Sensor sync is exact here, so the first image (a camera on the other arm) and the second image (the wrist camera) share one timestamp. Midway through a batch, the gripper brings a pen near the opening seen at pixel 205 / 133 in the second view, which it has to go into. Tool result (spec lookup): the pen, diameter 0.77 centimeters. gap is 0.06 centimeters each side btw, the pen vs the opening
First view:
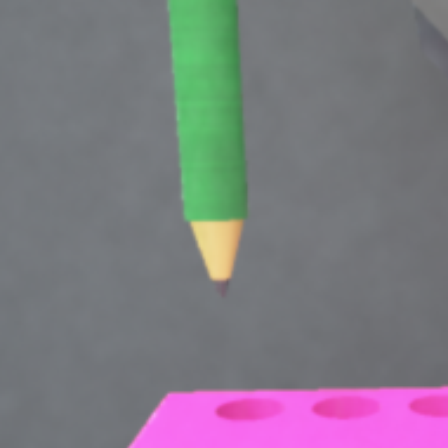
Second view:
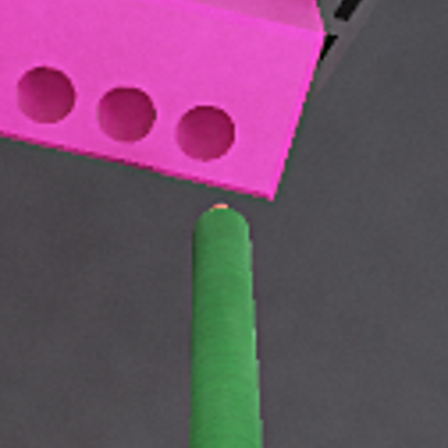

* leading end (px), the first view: (222, 296)
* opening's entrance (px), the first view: (250, 409)
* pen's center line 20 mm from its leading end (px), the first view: (211, 128)
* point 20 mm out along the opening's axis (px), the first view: (238, 247)
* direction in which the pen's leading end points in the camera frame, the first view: [0.02, 0.95, 0.32]
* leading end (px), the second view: (220, 204)
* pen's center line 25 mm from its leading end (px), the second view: (222, 286)
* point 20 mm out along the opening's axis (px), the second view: (207, 188)
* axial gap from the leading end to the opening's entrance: 0.0131 m
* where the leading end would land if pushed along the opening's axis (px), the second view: (218, 168)
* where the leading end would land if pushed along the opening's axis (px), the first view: (229, 397)

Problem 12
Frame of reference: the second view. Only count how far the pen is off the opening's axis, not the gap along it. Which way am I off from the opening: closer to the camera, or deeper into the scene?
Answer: Deeper into the scene.

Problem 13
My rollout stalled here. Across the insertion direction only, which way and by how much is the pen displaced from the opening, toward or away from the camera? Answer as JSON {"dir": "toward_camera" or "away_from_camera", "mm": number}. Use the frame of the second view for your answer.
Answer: {"dir": "away_from_camera", "mm": 5.6}

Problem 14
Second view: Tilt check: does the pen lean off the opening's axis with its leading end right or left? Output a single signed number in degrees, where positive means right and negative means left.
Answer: 0.7

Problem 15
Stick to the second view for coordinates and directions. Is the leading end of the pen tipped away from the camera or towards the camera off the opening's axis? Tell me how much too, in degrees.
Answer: 0.2° towards

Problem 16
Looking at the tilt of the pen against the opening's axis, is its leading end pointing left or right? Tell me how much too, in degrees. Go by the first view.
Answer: 0.7° left

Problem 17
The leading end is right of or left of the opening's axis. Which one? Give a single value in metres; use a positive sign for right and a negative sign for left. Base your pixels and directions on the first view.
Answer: -0.0024

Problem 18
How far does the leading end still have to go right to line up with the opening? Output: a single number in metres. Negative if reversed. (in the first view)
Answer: 0.0024
